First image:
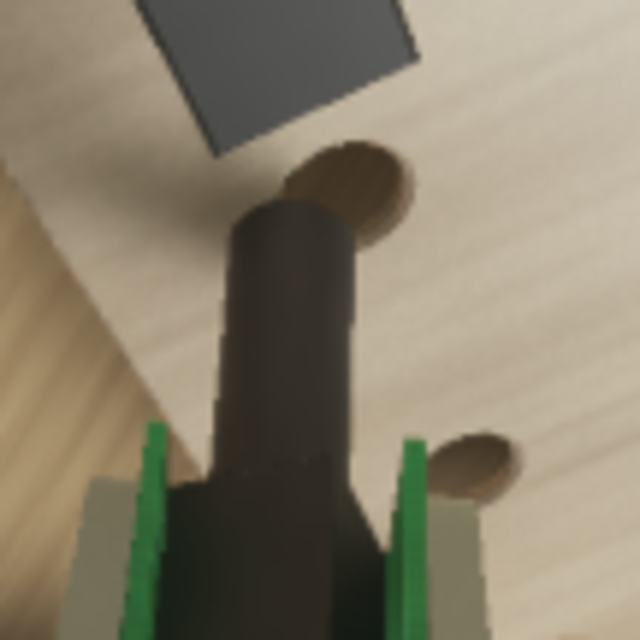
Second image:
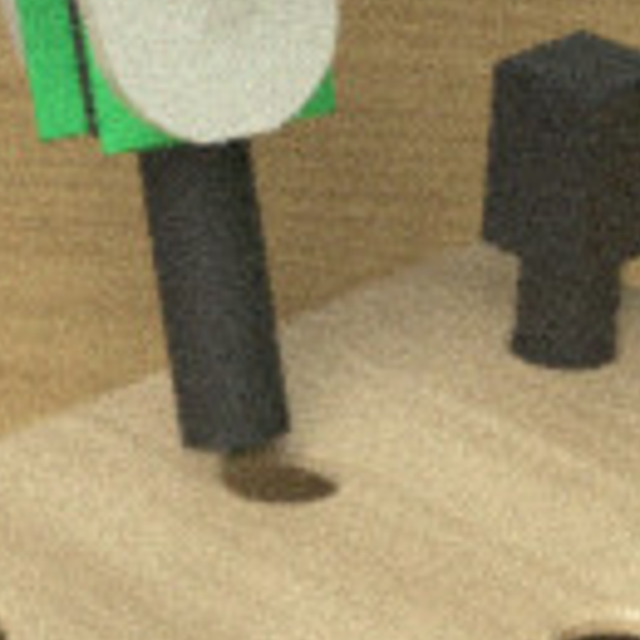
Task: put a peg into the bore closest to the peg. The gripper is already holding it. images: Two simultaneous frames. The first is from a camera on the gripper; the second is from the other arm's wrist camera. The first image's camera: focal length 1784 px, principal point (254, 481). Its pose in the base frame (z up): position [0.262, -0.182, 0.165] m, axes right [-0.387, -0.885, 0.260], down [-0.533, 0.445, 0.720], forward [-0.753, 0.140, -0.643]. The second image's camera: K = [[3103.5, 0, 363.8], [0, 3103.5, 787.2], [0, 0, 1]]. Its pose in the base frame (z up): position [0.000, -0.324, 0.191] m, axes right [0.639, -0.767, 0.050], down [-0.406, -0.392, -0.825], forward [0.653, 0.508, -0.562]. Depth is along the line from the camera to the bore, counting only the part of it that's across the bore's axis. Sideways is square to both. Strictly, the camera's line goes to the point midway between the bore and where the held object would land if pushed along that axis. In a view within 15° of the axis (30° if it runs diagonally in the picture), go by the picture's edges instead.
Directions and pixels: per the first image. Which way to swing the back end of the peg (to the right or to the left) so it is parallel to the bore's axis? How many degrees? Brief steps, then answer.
Tip at (292, 246)
30 mm back along its center line: (273, 576)
If it were straight, that would be at (424, 549)
The difference has a component of 147.6 px to the left
At about 16.04 px/mm, that's 147.6 / 16.04 = 9.2 mm
Its back end leans asin(9.2 / 30) = 18° that way, so its tip points to the right
Answer: 18° right

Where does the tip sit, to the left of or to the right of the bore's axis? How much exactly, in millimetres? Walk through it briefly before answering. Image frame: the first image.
Tip at (292, 246), bore at (345, 200)
Gap along the axis ≈ 1.6 mm
Pushed straight in, it lands at (286, 232)
Its miss has a component of 66.8 px to the left
Scale that way ≈ 13.7 px/mm
Offset = 66.8 / 13.7 = 4.9 mm
Answer: 4.9 mm left
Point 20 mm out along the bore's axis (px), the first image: (434, 386)
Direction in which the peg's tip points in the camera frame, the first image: [0.05, -0.78, 0.63]
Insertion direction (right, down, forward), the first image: [-0.26, -0.72, 0.64]
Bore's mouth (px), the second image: (281, 472)
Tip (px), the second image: (236, 436)
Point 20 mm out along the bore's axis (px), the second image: (290, 248)
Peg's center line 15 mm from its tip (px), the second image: (209, 256)
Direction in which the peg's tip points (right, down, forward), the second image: [0.13, 0.94, 0.33]
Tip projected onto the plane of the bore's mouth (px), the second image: (236, 453)

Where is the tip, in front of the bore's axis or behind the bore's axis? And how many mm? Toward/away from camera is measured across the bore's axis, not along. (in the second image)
3.1 mm behind

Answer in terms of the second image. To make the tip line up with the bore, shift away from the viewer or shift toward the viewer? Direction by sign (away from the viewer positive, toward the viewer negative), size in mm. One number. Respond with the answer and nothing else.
-3.1
